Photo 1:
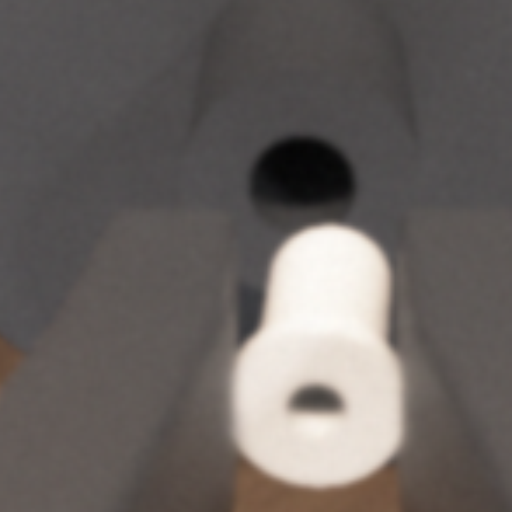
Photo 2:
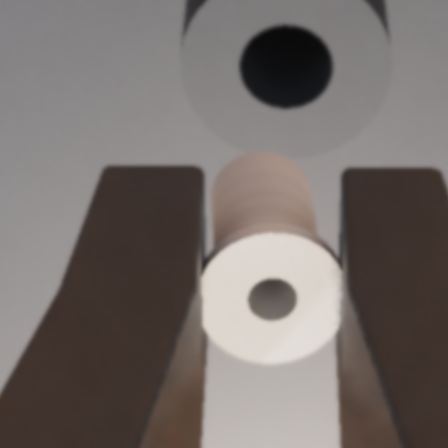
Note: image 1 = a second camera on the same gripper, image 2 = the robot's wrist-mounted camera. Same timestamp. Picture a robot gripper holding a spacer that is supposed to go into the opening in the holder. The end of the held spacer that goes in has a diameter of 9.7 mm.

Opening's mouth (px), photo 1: (302, 186)
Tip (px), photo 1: (330, 282)
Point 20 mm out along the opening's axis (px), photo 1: (300, 271)
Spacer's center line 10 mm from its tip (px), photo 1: (323, 342)
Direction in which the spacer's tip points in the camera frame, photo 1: [0.06, -0.46, 0.89]
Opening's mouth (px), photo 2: (286, 67)
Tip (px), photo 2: (261, 197)
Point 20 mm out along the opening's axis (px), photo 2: (286, 159)
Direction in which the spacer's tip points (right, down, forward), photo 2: [-0.09, -0.49, 0.87]
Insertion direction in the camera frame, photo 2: [-0.03, -0.55, 0.83]
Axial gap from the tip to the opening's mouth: 25.2 mm
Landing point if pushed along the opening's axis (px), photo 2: (263, 77)
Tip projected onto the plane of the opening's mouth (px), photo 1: (328, 173)

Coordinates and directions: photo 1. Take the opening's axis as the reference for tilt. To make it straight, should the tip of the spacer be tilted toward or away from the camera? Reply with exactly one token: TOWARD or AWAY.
AWAY

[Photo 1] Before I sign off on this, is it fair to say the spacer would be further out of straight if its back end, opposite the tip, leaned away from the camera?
Yes

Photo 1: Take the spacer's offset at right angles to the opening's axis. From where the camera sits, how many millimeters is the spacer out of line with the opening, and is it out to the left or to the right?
2.5 mm, to the right

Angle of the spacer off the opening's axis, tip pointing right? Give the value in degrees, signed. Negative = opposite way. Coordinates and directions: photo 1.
3

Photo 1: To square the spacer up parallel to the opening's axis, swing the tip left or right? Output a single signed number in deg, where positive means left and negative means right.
3

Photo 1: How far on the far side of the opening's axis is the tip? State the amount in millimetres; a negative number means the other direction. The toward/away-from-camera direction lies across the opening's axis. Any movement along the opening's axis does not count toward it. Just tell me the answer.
-1.3

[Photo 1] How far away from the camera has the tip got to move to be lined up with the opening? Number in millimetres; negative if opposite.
1.3
